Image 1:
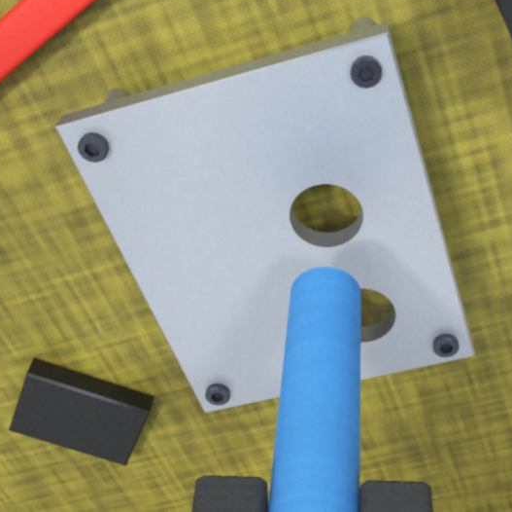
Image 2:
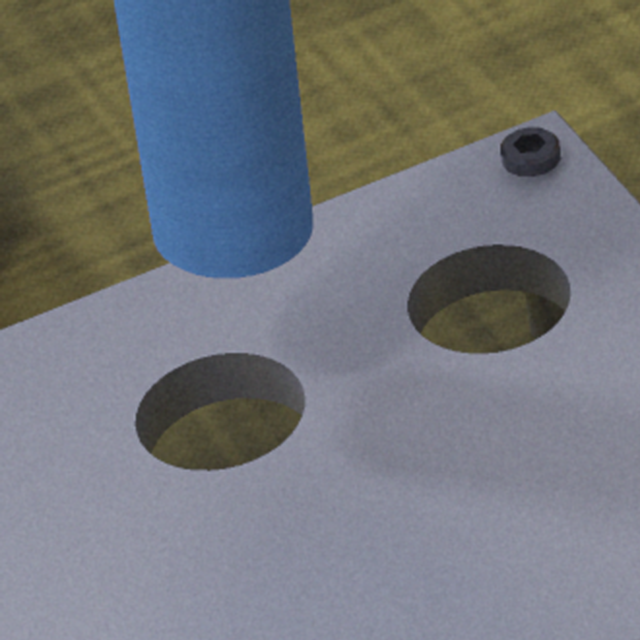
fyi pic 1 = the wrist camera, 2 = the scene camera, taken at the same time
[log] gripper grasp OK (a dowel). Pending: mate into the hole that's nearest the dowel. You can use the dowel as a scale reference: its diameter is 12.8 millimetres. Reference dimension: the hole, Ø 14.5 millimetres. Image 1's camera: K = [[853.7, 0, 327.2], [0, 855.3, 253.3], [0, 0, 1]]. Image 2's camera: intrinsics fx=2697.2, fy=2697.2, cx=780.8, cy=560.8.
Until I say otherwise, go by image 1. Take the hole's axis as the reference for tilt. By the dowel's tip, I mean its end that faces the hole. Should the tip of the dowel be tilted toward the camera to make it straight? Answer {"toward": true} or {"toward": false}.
{"toward": false}
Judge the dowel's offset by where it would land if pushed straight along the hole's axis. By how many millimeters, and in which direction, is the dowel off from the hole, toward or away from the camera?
4.8 mm away from the camera
